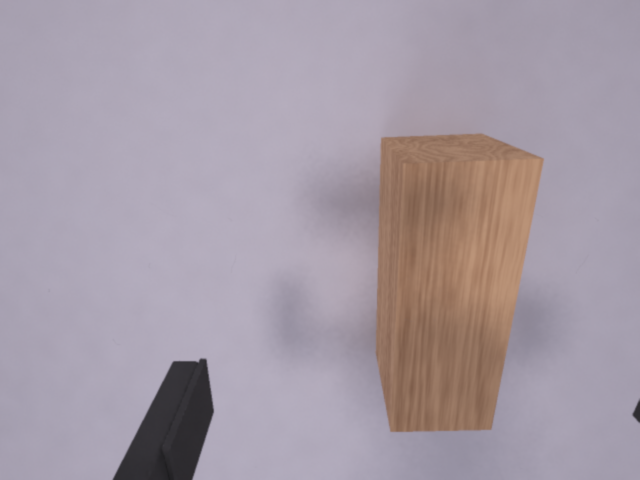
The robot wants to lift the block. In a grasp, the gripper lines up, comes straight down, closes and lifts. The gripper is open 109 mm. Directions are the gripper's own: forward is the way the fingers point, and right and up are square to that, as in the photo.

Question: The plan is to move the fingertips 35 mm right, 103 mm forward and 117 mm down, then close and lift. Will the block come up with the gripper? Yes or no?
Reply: No

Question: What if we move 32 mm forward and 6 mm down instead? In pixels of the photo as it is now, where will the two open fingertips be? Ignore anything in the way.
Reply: (237, 328) and (564, 330)
